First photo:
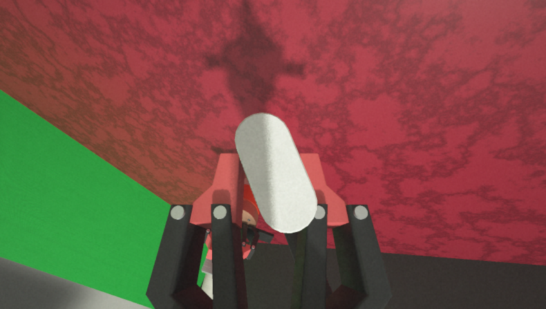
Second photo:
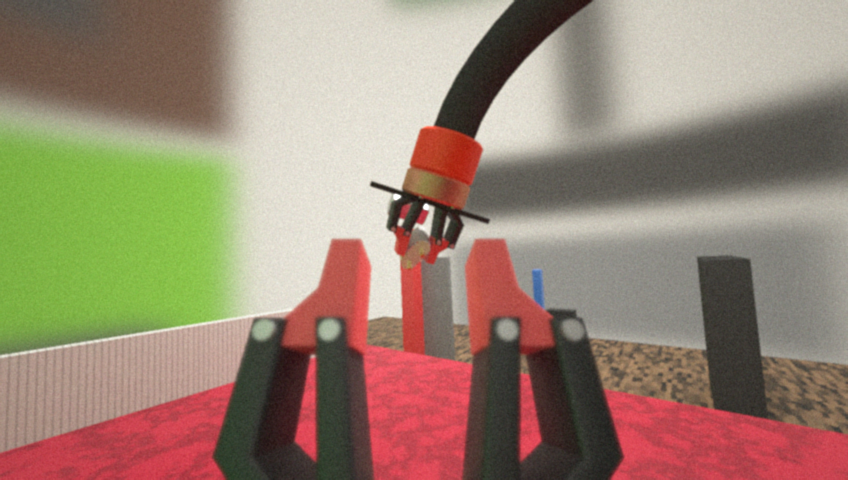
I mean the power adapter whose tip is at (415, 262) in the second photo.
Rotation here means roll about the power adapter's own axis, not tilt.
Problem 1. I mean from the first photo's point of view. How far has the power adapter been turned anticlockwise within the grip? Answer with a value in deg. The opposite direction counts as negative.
22
